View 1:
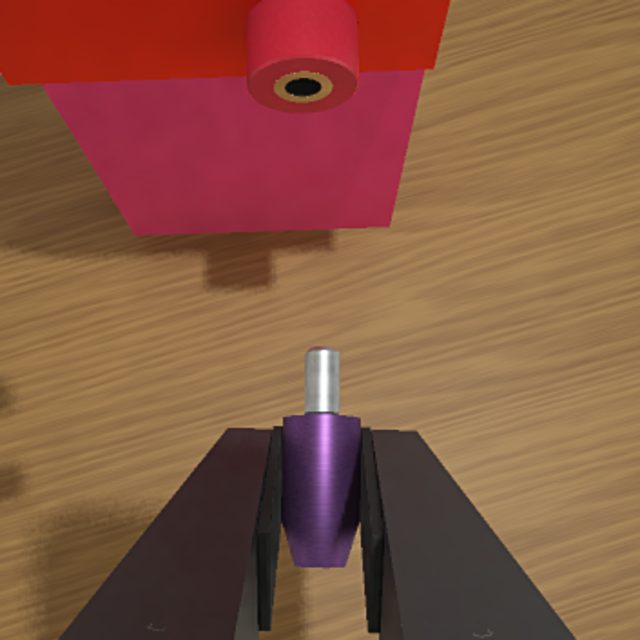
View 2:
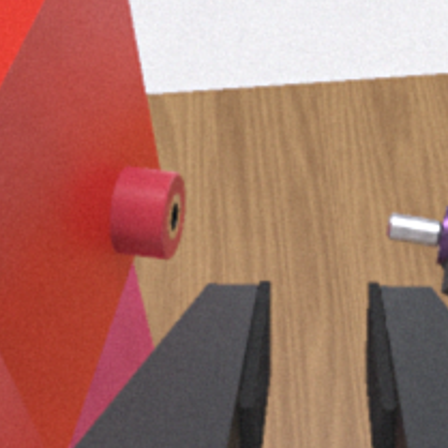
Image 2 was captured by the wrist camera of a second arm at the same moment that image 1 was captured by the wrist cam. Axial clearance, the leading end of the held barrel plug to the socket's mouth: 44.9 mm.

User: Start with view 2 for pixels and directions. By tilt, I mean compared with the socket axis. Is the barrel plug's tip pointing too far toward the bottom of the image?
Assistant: No
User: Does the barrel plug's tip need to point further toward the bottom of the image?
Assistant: Yes
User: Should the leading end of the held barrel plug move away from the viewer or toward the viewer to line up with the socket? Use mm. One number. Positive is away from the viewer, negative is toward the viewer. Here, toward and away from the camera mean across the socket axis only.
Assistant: 1.3
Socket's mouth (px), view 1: [303, 87]
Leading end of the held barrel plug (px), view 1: [322, 348]
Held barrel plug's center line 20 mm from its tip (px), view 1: [321, 476]
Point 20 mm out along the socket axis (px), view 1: [306, 203]
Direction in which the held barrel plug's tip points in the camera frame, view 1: [0.01, -1.00, 0.08]
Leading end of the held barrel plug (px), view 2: [387, 225]
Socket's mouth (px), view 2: [174, 216]
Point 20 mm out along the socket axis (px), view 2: [267, 228]
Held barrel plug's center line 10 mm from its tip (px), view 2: [436, 234]
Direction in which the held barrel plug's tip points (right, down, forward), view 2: [-0.98, -0.18, 0.11]
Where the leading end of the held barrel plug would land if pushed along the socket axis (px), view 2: [175, 199]
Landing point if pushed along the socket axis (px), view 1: [314, 76]
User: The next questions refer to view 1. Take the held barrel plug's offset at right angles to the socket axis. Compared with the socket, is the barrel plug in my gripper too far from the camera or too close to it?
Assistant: It's too close to the camera.
